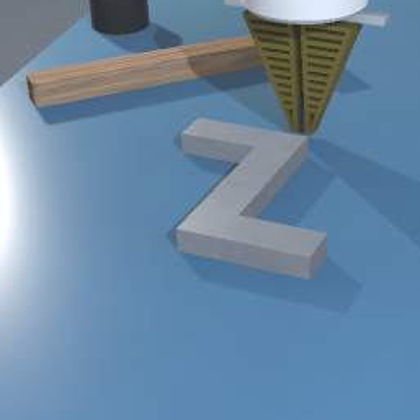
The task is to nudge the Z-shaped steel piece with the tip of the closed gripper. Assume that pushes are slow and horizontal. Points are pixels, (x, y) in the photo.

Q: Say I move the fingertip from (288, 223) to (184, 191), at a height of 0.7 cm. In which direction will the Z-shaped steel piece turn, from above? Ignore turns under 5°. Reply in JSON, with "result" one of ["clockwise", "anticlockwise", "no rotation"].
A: {"result": "clockwise"}

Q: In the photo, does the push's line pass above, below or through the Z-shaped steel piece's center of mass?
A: Below it

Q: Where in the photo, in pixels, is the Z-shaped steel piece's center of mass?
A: (248, 189)

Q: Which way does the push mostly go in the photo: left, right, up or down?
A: left
